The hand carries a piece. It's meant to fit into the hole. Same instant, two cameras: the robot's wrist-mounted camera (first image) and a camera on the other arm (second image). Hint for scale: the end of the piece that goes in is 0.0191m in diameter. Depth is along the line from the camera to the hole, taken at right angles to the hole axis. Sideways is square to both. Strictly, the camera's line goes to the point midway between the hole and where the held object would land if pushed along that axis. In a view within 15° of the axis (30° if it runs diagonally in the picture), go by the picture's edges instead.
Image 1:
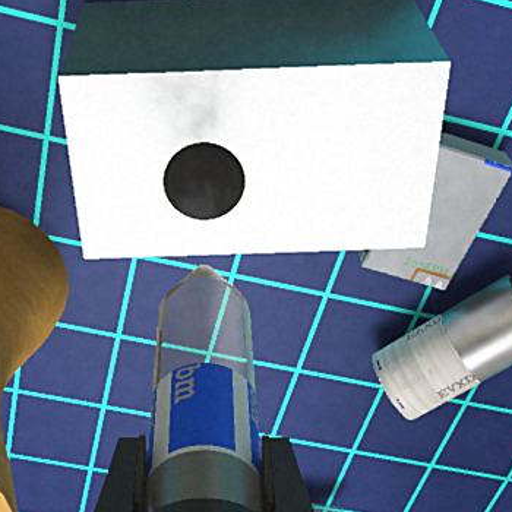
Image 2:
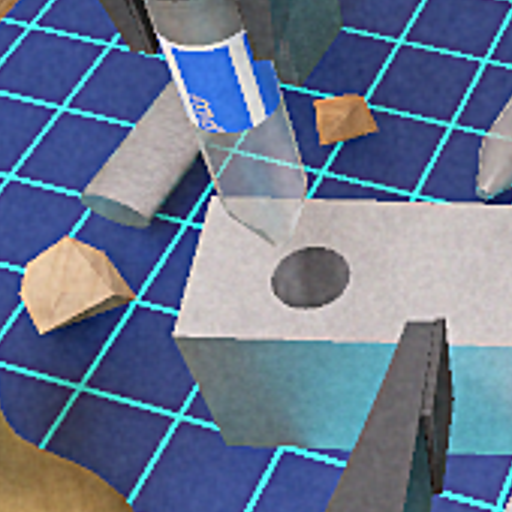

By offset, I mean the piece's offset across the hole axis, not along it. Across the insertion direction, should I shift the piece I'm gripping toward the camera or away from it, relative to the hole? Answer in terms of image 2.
I should shift it away from the camera.
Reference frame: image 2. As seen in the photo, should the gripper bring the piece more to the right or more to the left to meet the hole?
It should bring it more to the right.
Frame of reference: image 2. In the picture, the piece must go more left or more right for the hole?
More right
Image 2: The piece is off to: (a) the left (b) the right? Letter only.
a
